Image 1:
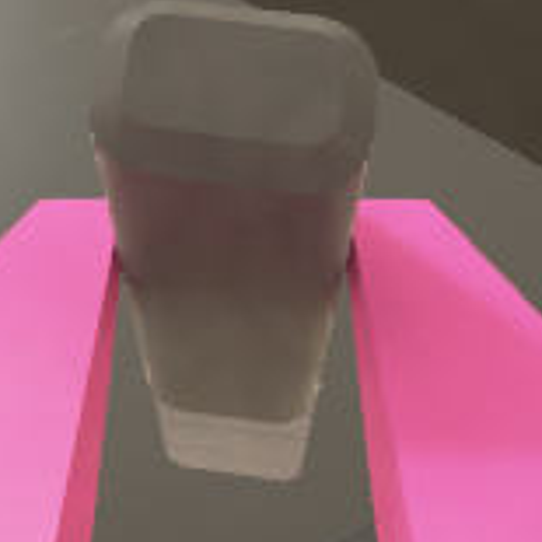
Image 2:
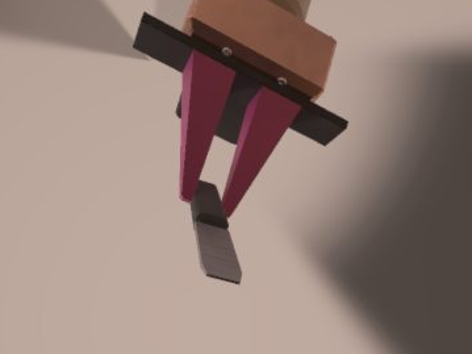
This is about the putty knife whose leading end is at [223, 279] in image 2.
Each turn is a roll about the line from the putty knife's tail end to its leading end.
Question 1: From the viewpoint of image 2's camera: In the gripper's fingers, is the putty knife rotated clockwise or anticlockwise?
anticlockwise

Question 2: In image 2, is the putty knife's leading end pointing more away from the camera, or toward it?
toward

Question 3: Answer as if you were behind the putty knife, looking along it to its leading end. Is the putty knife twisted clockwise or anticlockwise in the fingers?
clockwise
